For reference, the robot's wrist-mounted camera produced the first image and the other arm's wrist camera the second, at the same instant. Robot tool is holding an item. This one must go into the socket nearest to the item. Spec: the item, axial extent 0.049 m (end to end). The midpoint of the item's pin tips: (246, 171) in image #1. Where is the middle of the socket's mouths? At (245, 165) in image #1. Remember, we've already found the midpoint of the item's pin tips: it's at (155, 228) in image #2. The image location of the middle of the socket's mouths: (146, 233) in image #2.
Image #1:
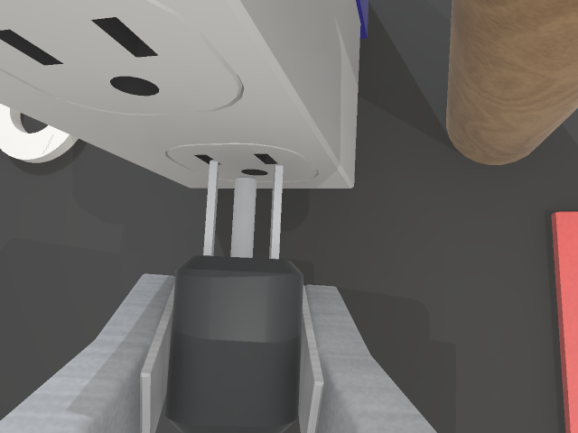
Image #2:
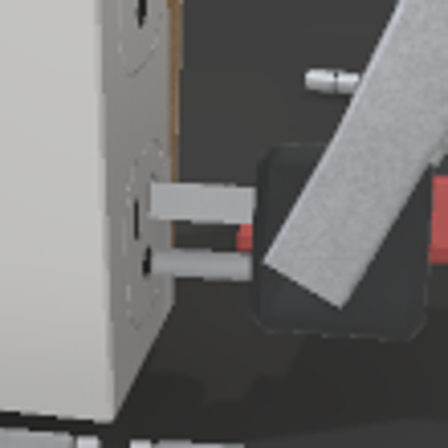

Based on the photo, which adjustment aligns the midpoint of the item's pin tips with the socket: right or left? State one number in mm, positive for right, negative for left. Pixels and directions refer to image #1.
0
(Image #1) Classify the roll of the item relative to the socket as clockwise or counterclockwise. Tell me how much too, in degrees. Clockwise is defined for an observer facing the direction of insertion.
21° clockwise
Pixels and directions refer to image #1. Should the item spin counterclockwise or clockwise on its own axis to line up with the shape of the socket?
counterclockwise
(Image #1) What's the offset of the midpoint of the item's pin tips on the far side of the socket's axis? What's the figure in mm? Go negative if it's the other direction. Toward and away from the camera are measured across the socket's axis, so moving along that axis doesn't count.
-1
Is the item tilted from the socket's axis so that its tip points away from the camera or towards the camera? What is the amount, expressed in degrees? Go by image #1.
1° away
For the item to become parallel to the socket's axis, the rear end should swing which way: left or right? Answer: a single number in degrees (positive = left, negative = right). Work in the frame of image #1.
1
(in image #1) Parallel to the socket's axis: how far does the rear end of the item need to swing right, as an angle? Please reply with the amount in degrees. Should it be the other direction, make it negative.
-1
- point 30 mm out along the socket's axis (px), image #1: (234, 308)
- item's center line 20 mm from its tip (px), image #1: (241, 266)
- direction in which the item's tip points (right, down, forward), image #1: [0.04, -0.99, 0.15]
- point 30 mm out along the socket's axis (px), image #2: (313, 245)
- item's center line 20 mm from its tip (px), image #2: (265, 235)
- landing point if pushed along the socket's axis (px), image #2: (147, 227)
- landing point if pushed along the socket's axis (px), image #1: (246, 164)
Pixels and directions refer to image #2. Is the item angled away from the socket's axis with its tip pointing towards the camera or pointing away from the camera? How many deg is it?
1° towards
